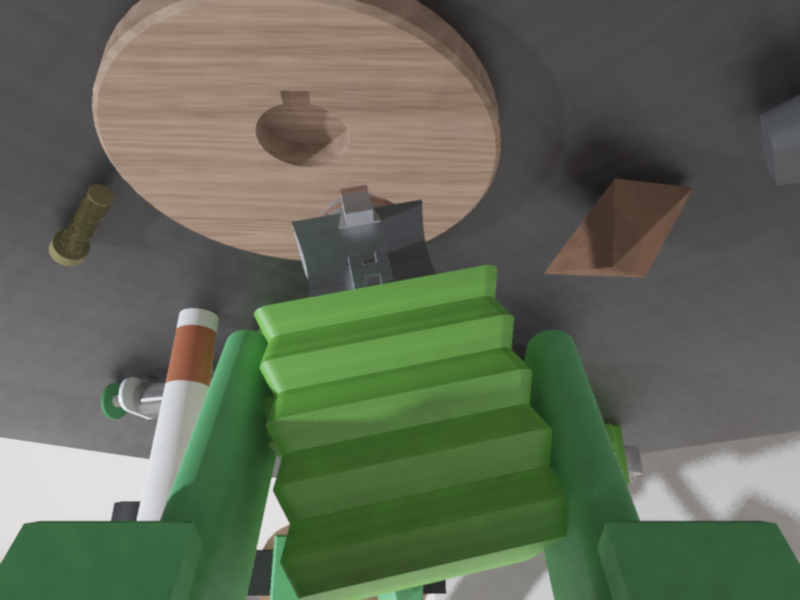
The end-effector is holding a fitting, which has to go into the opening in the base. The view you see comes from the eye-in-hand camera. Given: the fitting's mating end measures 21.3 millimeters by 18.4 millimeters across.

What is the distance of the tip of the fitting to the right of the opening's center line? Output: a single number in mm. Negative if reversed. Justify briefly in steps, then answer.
Tip at (354,212), opening at (303,137)
Gap along the axis ≈ 15.9 mm
Pushed straight in, it lands at (357,148)
Its miss has a component of 55.0 px to the right
Scale that way ≈ 4.94 px/mm
Offset = 55.0 / 4.94 = 11.1 mm
Answer: 11.1
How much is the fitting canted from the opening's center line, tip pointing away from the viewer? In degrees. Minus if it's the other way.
5
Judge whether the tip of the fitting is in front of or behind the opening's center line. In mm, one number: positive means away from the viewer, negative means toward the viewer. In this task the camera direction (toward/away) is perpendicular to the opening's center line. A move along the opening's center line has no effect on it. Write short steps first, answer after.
Tip at (354,212), opening at (303,137)
Gap along the axis ≈ 15.9 mm
Pushed straight in, it lands at (357,148)
Its miss has a component of 6.1 px away from the viewer
Scale that way ≈ 3.28 px/mm
Offset = 6.1 / 3.28 = 1.9 mm
Answer: 1.9
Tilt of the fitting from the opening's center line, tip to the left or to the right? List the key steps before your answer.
Tip at (354,212)
50 mm back along its center line: (409,465)
If it were straight, that would be at (344,476)
The difference has a component of 62.1 px to the right
At about 6.35 px/mm, that's 62.1 / 6.35 = 9.8 mm
Its tail end leans asin(9.8 / 50) = 11° that way, so its tip points to the left
Answer: left
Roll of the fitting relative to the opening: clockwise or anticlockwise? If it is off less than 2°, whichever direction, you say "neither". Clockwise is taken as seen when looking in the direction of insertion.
neither
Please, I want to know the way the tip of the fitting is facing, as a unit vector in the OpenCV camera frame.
[-0.21, -0.86, 0.47]
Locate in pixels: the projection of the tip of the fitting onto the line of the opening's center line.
(297,202)
